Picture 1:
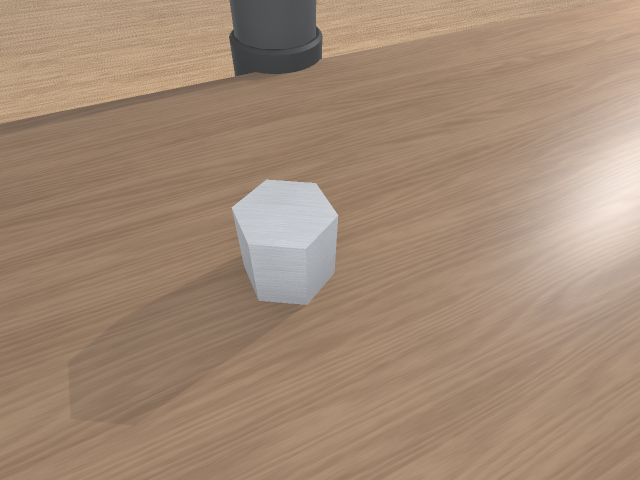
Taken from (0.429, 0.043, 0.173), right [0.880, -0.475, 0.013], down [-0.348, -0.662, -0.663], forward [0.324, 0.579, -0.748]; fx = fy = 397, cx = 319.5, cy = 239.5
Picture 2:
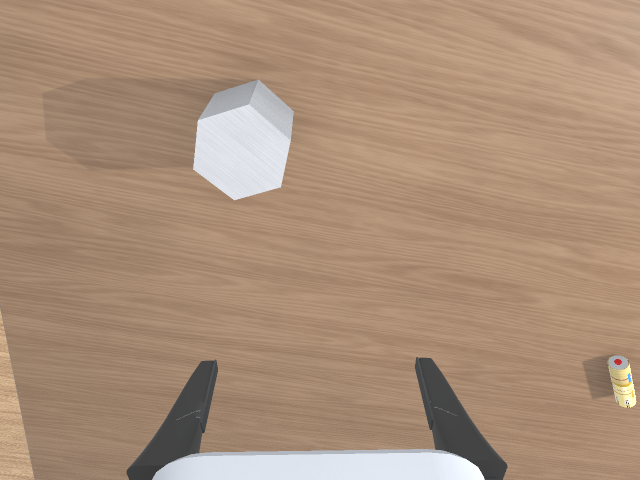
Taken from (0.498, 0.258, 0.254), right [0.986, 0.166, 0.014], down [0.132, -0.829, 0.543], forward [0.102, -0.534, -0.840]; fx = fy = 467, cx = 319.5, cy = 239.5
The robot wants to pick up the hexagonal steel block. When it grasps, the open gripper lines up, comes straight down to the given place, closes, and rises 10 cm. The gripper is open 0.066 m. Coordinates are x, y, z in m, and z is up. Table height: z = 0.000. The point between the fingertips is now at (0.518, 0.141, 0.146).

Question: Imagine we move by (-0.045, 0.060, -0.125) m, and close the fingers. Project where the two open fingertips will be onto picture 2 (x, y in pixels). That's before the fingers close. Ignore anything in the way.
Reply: (172, 68) and (310, 67)

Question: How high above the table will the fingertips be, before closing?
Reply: 0.021 m

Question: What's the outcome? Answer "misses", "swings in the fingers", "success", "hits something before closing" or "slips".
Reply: misses
